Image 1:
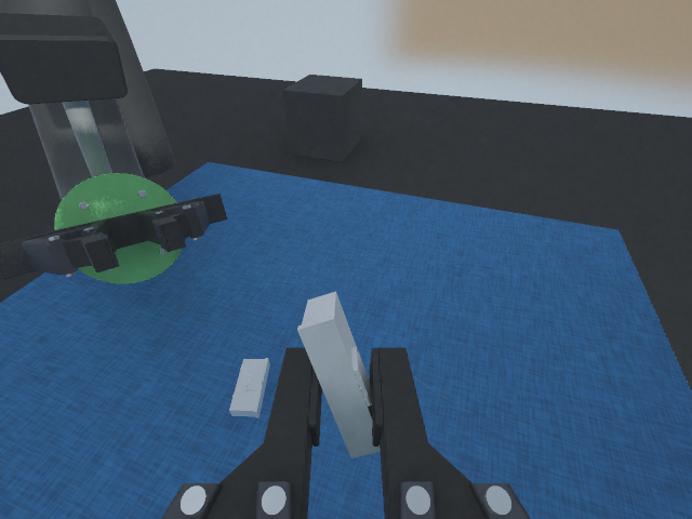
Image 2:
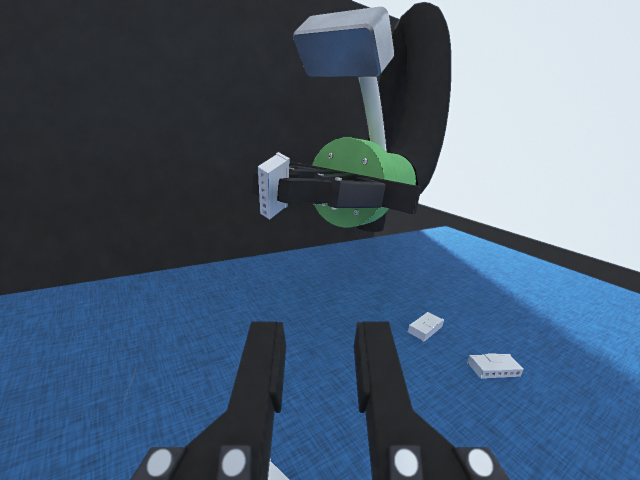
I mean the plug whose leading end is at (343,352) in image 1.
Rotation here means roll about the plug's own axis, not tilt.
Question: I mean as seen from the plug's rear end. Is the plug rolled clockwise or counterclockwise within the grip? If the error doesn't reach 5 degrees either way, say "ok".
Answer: Counterclockwise
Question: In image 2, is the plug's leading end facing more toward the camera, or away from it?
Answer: Toward
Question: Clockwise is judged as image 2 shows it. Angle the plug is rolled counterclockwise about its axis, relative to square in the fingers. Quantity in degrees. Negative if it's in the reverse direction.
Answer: -18
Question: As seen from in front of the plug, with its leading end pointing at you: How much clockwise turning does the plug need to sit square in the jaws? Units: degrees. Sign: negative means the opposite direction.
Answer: -18
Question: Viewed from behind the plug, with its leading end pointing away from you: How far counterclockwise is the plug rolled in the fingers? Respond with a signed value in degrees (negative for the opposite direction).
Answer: 18
